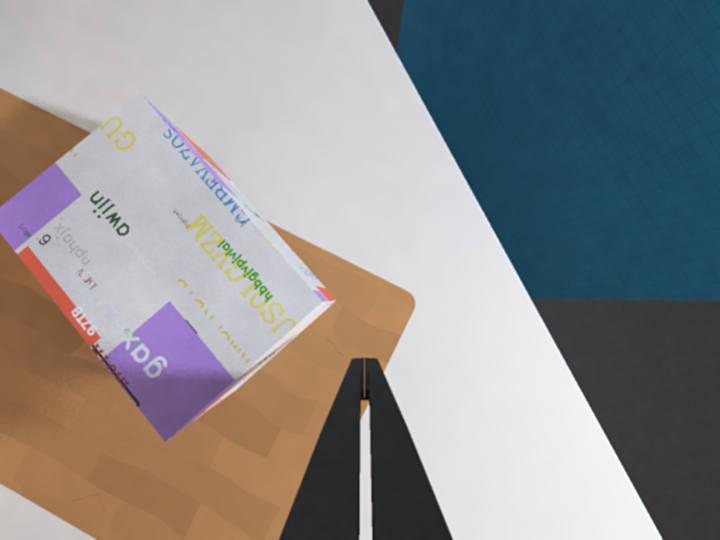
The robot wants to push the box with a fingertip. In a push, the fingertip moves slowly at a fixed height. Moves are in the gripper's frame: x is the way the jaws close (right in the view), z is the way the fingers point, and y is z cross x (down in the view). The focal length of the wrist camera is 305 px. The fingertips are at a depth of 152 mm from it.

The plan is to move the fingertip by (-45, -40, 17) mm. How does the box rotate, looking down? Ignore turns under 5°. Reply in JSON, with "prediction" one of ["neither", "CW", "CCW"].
{"prediction": "CCW"}

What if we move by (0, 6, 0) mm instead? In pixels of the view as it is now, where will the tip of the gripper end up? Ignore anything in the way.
(364, 372)
